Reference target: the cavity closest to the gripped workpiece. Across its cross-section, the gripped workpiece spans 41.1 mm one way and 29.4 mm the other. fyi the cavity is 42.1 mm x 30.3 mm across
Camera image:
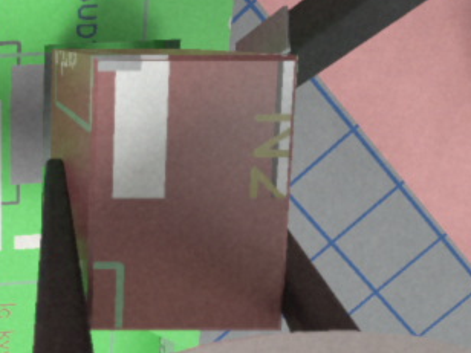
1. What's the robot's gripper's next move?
Tilt the gripped workpiece's rear end 7° to the right and 12° toward the bottom of the picture, pivoting on its leading end. Then slide it straight in.
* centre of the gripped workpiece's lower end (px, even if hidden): [117, 144]
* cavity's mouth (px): [108, 134]
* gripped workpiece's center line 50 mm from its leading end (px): [175, 186]
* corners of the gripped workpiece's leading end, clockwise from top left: [55, 52], [185, 52], [178, 232], [52, 233]
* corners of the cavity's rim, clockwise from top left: [44, 44], [181, 38], [166, 214], [41, 223]
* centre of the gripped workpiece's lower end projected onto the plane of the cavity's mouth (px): [108, 134]
